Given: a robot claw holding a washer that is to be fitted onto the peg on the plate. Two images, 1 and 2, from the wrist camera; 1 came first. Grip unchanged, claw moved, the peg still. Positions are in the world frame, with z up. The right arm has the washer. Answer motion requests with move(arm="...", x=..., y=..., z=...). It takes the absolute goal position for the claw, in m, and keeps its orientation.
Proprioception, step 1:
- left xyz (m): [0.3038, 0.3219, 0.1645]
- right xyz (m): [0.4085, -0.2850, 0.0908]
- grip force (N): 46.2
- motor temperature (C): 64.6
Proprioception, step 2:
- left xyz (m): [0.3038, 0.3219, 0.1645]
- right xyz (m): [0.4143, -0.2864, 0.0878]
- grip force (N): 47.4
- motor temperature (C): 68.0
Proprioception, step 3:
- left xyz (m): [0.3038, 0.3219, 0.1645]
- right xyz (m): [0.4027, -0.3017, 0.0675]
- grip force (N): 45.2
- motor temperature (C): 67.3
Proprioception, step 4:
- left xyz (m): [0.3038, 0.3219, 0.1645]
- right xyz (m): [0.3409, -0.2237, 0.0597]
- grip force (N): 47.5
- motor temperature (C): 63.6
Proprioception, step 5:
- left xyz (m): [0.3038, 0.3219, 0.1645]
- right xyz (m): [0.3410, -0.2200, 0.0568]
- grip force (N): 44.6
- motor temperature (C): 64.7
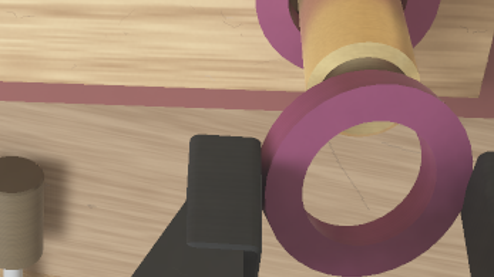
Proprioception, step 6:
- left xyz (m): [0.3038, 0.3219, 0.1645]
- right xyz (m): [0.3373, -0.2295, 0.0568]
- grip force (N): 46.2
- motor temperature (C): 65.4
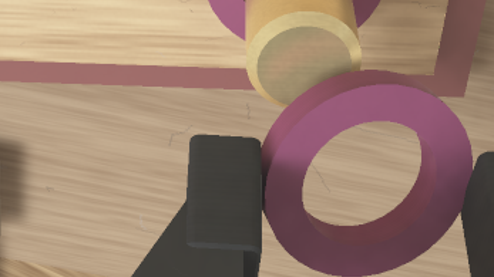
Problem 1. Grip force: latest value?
46.2 N
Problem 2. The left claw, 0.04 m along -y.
move(arm="left", x=0.3038, y=0.2819, z=0.1645)
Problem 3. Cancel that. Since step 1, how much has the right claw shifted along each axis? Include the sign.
[-0.0712, 0.0555, -0.0340]
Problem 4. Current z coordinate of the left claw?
0.1645
